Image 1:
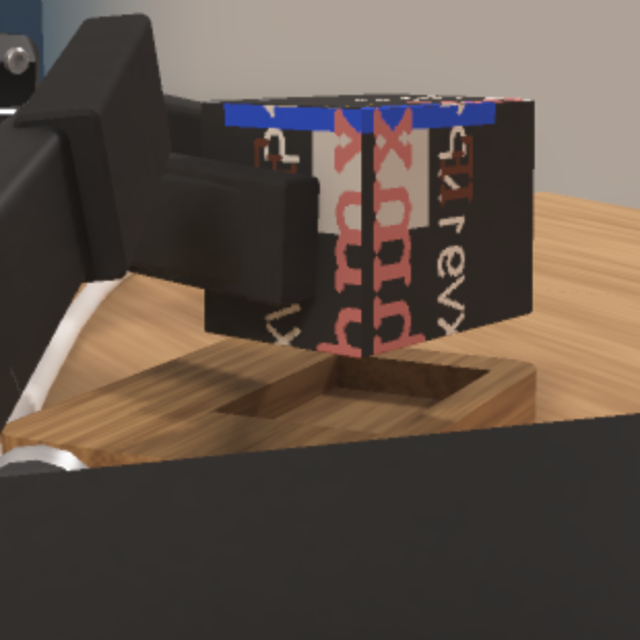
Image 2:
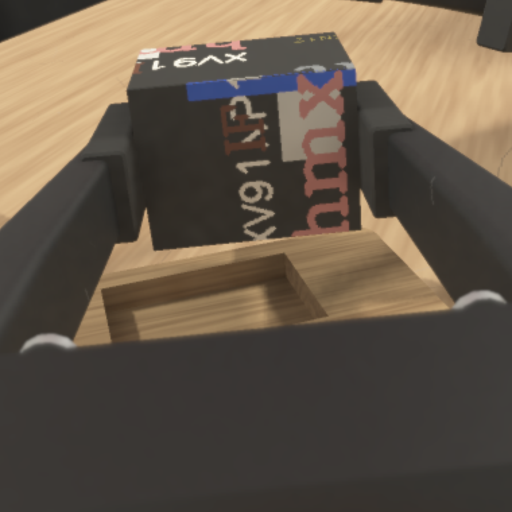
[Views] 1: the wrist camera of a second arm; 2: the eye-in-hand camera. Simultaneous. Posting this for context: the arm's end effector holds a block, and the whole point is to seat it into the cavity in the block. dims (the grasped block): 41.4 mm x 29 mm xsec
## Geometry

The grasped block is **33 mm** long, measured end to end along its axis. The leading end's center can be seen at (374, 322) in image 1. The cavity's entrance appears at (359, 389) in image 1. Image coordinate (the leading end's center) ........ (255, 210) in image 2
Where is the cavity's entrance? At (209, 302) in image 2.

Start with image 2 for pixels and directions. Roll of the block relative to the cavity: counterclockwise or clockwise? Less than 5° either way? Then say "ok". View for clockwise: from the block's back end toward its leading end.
clockwise
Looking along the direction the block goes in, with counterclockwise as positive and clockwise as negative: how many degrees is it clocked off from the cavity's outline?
-13°
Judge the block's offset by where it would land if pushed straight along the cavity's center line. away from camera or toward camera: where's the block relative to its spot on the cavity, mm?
away from camera, 11.8 mm
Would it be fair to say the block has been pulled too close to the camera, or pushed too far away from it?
pushed
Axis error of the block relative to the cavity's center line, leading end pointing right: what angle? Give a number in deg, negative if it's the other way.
1
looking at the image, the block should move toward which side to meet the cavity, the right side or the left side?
the left side
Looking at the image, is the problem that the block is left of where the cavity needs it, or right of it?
It's right of it.
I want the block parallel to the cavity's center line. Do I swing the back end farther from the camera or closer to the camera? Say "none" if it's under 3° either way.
none
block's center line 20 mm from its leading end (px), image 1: (374, 189)
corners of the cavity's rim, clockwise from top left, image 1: (209, 411), (337, 353), (492, 370), (386, 434)
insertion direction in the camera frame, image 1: [-0.01, 0.99, 0.16]
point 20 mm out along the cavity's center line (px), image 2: (198, 214)
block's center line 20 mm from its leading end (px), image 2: (245, 121)
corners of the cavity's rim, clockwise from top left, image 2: (100, 288), (284, 252), (328, 316), (115, 363)
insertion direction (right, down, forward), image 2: [0.06, 0.90, 0.44]
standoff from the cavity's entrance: 14.5 mm
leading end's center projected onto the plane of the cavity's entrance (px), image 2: (260, 269)
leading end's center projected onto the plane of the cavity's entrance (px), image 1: (374, 417)
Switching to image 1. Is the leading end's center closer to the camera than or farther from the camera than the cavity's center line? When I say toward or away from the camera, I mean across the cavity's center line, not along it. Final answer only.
closer
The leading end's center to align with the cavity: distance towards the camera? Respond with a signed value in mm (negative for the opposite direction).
-16.3
